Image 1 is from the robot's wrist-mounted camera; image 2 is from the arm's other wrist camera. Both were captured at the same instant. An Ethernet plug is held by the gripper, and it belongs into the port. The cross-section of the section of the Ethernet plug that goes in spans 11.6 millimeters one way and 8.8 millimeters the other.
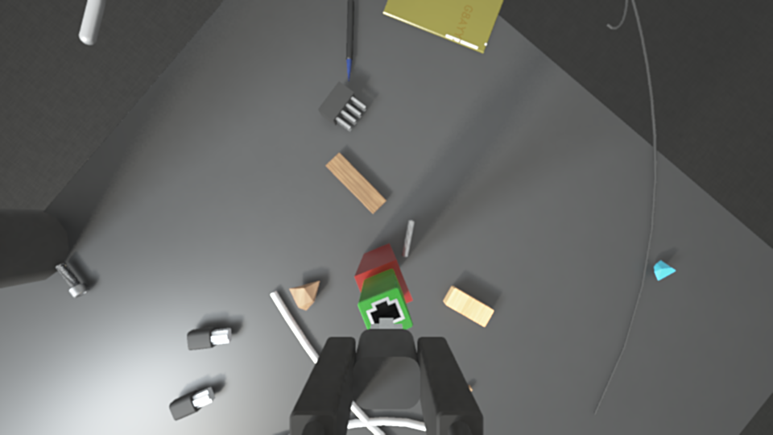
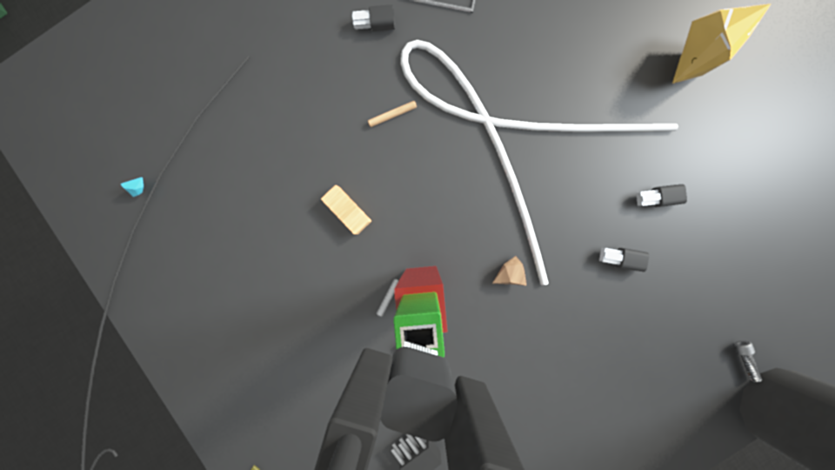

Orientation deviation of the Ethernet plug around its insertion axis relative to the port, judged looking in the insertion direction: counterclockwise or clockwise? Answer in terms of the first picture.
clockwise
